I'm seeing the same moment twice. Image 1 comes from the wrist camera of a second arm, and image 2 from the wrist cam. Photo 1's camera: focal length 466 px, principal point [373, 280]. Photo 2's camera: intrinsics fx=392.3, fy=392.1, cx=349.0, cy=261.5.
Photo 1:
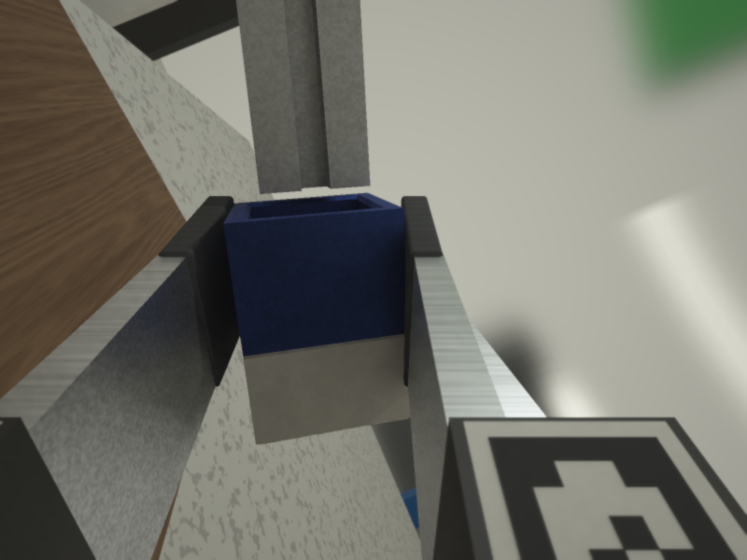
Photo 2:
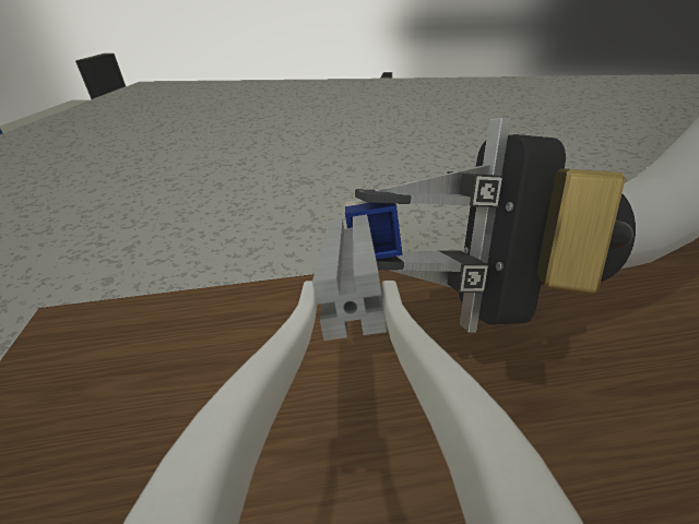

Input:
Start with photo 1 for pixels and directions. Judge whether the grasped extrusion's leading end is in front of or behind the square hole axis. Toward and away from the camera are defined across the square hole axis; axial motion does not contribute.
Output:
behind
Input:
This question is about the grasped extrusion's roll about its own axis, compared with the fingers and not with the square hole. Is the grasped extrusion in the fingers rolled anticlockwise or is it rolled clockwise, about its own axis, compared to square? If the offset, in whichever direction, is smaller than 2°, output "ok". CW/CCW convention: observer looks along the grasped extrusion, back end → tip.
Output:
anticlockwise
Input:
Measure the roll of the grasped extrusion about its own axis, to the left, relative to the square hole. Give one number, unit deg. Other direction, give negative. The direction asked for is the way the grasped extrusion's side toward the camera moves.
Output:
0.0
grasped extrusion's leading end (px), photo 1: [311, 185]
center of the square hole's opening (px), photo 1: [308, 205]
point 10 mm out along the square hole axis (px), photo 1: [303, 146]
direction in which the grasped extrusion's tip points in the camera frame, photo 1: [0.05, 0.96, 0.28]
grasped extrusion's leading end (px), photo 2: [350, 236]
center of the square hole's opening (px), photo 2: [374, 234]
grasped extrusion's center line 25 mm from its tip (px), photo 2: [350, 249]
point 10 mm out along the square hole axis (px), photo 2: [375, 239]
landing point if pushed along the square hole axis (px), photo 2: [350, 235]
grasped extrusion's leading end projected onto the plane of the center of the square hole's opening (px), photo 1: [312, 197]
